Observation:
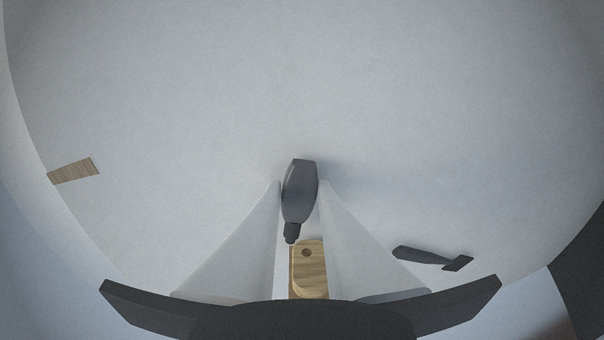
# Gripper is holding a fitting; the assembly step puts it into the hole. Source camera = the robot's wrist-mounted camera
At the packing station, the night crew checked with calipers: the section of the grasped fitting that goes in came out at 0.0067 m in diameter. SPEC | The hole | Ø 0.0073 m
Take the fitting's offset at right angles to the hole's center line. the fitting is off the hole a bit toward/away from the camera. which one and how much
away, 1.6 mm

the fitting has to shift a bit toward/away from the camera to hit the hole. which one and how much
toward, 1.6 mm

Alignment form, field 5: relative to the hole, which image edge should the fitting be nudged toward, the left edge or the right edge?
Right edge

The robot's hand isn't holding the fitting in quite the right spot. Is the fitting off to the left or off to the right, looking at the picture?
It's off to the left.

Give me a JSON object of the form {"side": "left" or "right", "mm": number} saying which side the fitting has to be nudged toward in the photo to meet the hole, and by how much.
{"side": "right", "mm": 11.0}

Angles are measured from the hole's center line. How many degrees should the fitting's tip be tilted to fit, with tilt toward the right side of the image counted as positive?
10°

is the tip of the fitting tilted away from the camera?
no

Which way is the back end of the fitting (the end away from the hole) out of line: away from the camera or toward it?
Away from the camera

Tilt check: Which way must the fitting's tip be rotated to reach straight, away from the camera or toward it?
The tip must be rotated 7° away from the camera.
